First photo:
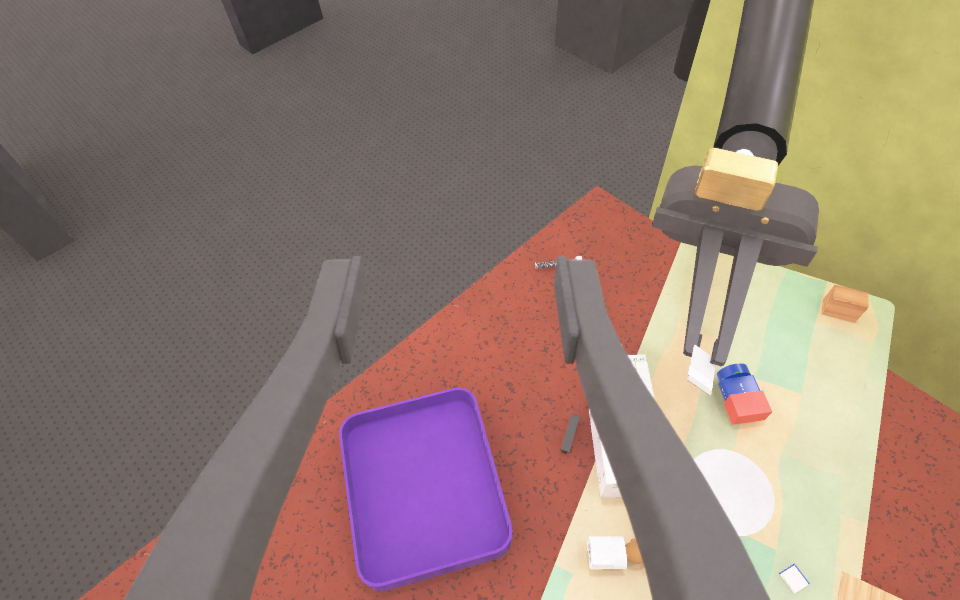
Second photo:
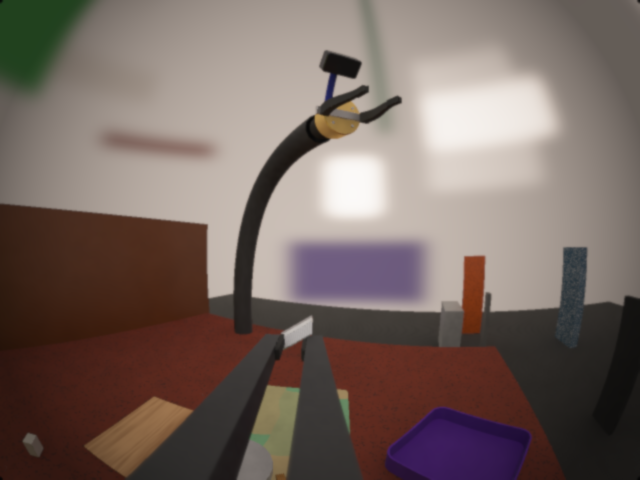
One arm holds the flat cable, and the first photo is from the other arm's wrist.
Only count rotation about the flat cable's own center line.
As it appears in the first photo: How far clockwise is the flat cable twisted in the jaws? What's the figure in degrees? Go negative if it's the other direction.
32
